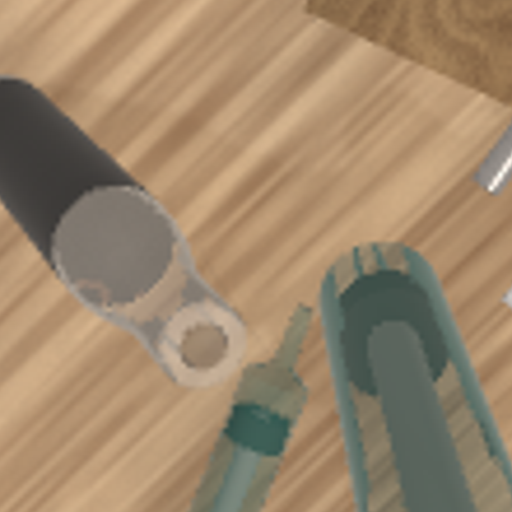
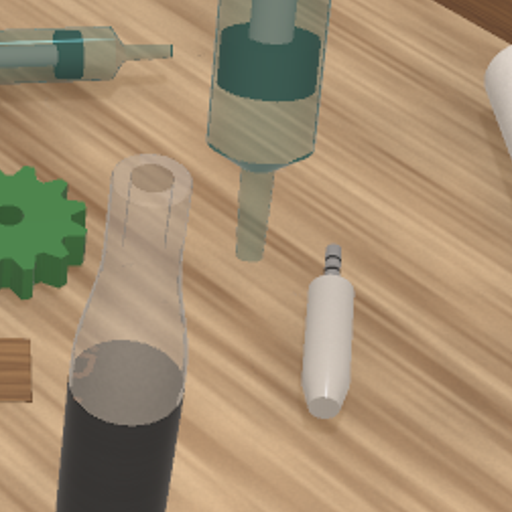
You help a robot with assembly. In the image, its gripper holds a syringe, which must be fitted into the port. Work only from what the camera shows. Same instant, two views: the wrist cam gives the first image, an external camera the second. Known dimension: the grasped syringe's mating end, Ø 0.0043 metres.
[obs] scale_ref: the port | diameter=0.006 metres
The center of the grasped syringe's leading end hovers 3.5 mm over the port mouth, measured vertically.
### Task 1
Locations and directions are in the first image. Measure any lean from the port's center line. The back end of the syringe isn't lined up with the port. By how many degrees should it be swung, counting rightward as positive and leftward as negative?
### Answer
+18°

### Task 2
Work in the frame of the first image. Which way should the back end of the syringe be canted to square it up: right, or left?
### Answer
It should be canted right.

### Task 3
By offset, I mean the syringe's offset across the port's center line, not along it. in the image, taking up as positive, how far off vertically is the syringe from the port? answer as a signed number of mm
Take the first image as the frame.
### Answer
+10.2 mm

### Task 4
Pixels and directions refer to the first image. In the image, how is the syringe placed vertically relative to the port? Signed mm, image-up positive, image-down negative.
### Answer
+10.2 mm
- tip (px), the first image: [367, 256]
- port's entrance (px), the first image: [203, 346]
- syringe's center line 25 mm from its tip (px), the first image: [389, 331]
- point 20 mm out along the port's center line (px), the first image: [261, 410]
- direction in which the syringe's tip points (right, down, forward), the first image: [0.00, -0.39, 0.92]
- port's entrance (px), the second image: [152, 178]
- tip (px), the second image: [249, 256]
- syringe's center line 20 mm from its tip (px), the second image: [264, 106]
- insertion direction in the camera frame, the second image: [-0.06, 0.75, 0.66]
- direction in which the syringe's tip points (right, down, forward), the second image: [-0.05, 0.92, 0.39]
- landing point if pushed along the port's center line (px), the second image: [245, 276]
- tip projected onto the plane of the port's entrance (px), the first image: [355, 248]
